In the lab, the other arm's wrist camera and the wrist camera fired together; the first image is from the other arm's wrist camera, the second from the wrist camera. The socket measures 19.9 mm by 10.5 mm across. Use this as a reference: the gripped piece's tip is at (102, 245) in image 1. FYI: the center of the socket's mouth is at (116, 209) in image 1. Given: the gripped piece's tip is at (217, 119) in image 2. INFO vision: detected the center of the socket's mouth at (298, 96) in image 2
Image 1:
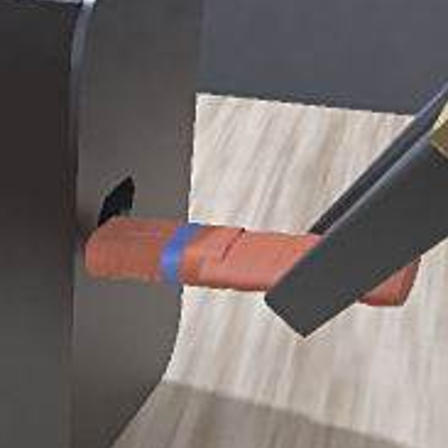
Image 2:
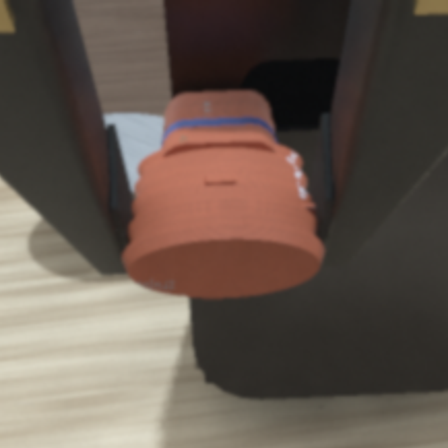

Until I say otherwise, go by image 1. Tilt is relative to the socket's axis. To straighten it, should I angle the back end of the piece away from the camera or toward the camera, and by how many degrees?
Away from the camera, 3 degrees

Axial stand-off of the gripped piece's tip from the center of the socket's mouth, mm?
2.5 mm

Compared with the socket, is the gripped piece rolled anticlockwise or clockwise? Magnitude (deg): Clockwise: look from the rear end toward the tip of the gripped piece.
0 degrees

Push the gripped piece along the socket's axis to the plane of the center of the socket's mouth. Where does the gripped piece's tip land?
(90, 242)

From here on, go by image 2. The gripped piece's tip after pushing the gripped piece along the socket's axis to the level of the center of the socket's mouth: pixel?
(217, 112)

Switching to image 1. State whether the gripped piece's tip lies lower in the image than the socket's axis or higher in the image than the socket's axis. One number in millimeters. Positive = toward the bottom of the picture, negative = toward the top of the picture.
7.6

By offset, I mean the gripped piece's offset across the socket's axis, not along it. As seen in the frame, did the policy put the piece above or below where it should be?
Below

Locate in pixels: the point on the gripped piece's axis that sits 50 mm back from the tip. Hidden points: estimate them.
(363, 270)

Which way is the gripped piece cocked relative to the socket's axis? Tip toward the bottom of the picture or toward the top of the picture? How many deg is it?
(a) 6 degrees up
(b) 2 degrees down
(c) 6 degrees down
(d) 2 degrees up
c

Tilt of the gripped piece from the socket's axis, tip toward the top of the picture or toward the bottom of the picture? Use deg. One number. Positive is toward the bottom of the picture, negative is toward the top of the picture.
6

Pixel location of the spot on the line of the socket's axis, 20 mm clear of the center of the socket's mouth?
(210, 227)

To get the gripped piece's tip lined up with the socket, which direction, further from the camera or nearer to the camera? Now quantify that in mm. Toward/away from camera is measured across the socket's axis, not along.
Further, 11.3 mm

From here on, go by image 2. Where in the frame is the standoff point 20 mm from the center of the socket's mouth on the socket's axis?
(309, 150)

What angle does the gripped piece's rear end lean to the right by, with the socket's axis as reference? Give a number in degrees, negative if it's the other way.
1

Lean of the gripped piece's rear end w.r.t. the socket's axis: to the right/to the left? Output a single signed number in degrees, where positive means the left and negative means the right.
-1
